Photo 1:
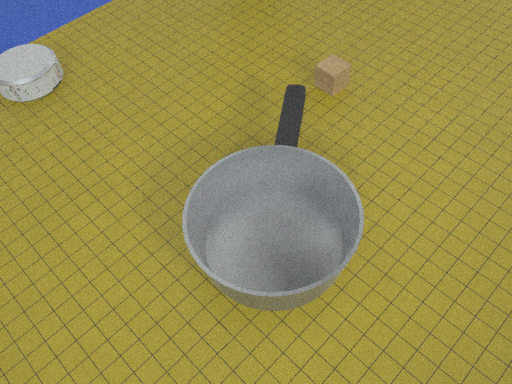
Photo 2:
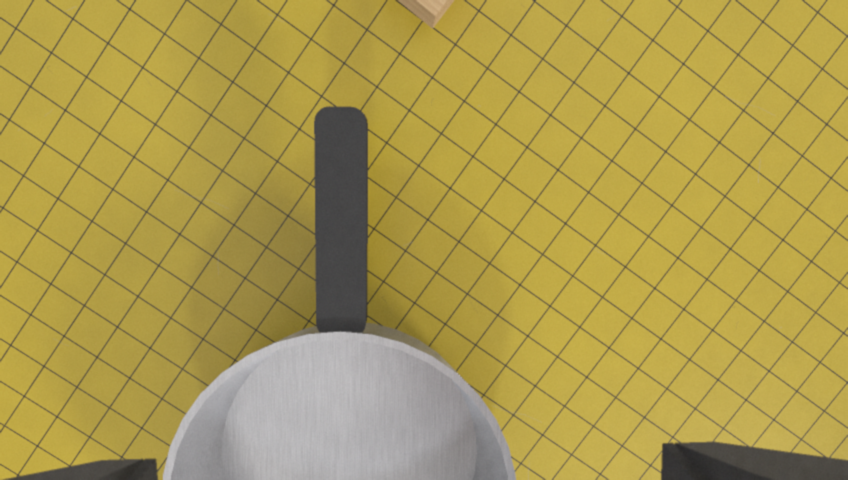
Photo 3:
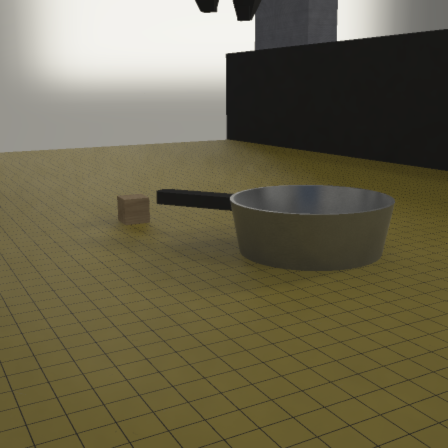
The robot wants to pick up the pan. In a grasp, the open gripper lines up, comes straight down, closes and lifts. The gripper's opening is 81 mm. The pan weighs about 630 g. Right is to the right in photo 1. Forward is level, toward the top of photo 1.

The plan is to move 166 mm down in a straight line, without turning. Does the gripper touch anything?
No
